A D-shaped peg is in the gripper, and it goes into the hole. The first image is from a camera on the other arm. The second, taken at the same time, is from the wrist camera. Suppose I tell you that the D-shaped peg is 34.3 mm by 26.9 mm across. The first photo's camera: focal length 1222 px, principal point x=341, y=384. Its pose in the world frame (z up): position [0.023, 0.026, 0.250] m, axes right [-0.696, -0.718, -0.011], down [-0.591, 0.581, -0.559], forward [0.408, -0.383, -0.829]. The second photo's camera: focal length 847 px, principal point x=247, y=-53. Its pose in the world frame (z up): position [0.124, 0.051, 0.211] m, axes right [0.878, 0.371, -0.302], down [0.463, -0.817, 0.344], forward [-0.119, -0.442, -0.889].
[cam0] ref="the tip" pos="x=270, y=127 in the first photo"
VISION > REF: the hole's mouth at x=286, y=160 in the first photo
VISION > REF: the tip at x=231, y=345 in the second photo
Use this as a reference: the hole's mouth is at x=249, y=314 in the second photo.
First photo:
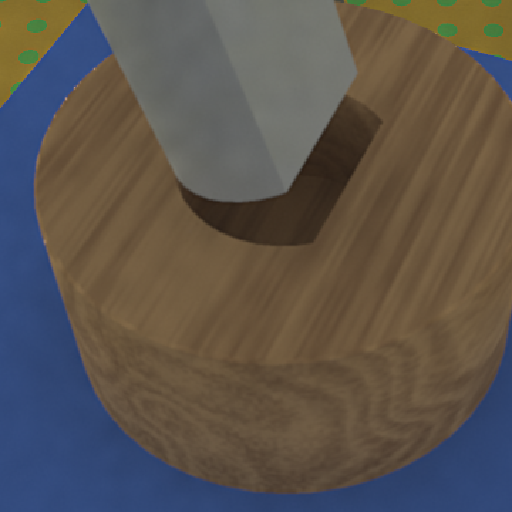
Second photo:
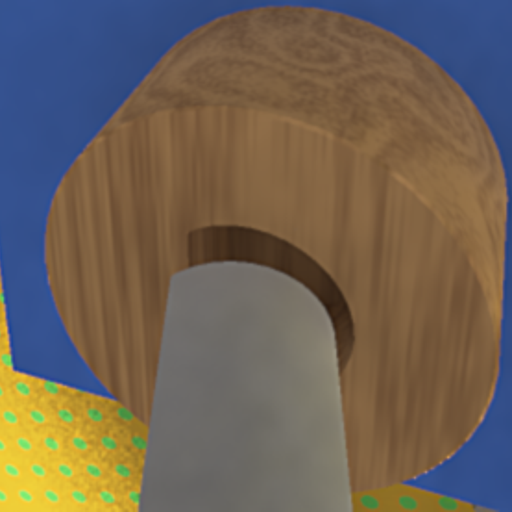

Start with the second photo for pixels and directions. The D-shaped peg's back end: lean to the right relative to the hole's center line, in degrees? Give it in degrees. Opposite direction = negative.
16
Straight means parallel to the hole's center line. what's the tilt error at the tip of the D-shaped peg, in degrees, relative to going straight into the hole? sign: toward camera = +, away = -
-6°
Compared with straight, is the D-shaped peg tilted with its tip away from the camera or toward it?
It's tilted with its tip away from the camera.
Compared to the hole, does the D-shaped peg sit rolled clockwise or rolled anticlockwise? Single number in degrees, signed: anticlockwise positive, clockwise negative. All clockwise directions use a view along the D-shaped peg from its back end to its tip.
0
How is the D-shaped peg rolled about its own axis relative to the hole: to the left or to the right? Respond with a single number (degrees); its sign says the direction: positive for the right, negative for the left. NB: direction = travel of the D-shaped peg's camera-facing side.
0
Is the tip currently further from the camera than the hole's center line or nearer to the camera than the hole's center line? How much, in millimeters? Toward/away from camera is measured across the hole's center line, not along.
3.9 mm nearer
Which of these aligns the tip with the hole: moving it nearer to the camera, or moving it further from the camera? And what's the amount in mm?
3.9 mm further
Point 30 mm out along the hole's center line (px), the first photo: x=276, y=18
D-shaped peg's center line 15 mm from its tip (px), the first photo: x=238, y=51
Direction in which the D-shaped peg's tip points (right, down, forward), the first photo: [0.28, 0.62, 0.74]
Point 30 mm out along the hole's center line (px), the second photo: x=189, y=461
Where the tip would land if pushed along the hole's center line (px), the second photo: x=251, y=297
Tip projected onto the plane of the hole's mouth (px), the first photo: x=274, y=176
